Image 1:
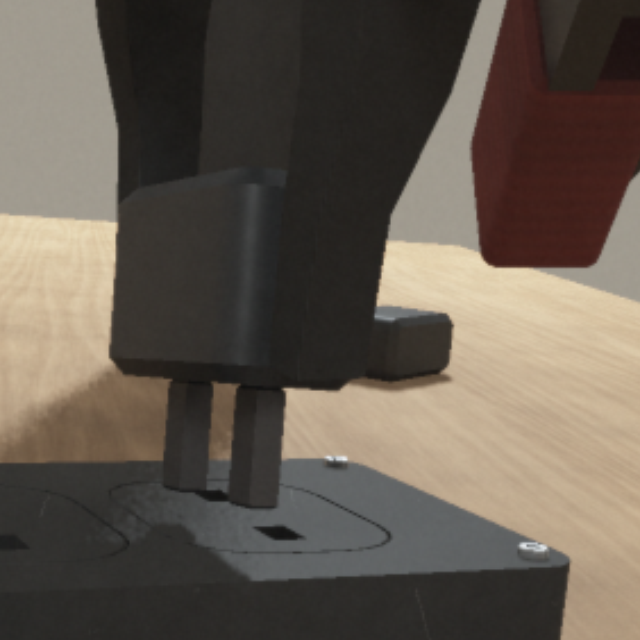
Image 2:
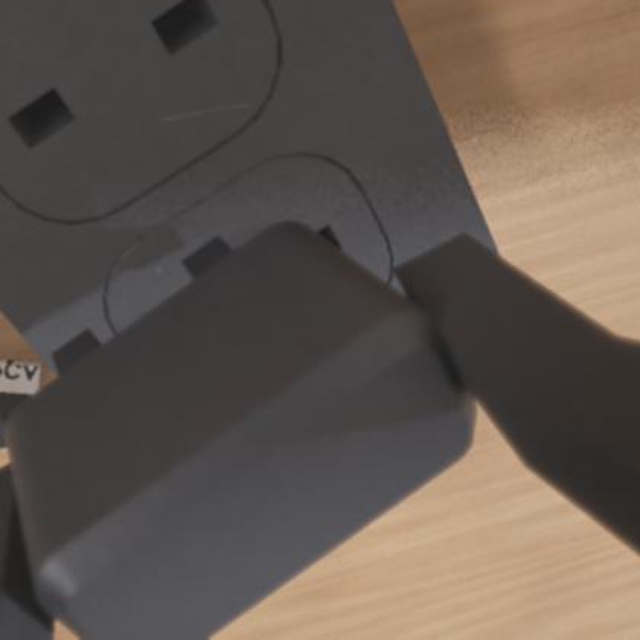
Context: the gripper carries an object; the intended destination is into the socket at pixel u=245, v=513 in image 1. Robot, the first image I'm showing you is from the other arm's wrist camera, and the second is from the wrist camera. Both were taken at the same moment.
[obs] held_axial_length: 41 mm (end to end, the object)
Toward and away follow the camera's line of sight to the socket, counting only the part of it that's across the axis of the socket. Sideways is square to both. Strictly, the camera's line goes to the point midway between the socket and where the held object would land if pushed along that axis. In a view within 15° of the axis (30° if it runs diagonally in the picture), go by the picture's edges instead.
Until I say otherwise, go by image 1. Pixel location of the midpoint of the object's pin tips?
(216, 498)
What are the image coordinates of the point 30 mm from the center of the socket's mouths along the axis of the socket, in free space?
(262, 304)
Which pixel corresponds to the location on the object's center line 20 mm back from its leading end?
(227, 347)
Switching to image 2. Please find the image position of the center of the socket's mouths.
(250, 288)
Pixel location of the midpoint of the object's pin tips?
(140, 302)
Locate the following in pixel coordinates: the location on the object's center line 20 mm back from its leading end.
(192, 383)
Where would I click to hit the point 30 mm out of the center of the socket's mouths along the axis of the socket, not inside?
(329, 416)
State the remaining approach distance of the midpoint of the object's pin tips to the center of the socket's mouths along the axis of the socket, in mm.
6 mm
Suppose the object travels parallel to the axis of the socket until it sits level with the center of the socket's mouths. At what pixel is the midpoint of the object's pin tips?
(134, 282)
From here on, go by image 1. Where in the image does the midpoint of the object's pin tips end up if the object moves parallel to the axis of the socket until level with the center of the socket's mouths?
(212, 541)
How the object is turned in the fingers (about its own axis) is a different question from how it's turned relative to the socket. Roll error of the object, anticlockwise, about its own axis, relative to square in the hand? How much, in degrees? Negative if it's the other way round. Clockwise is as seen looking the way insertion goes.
-1
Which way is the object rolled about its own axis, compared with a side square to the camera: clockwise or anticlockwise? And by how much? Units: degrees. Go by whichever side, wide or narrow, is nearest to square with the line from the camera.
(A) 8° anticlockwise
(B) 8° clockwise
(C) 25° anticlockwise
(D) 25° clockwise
C
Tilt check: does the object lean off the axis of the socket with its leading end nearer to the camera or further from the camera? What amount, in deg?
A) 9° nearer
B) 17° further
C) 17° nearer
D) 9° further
A
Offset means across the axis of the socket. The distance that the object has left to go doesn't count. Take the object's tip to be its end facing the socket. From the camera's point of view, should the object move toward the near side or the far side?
Toward the far side.
